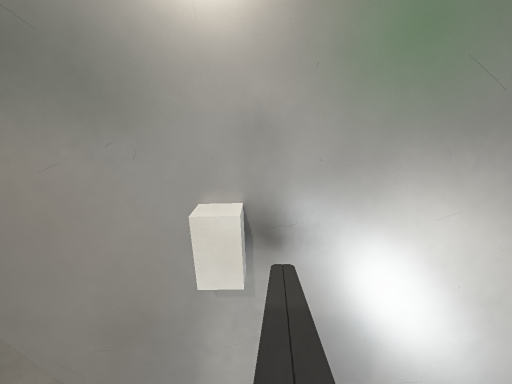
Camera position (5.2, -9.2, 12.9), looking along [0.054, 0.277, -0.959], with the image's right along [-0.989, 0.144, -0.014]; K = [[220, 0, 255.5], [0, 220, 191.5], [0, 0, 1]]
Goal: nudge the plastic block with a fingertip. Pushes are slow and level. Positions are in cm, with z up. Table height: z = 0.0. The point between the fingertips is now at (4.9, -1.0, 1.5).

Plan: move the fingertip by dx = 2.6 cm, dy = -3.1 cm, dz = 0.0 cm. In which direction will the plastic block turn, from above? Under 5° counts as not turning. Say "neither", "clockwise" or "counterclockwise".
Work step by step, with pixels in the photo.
The push goes from (281, 268) to (230, 227).
In the photo, it goes mostly left.
The center of mass is at (220, 245). Projected to the push's height, it's at (219, 249).
The push's line passes above the center of mass.
Pushing left, above the center of mass, turns it counterclockwise.
Answer: counterclockwise
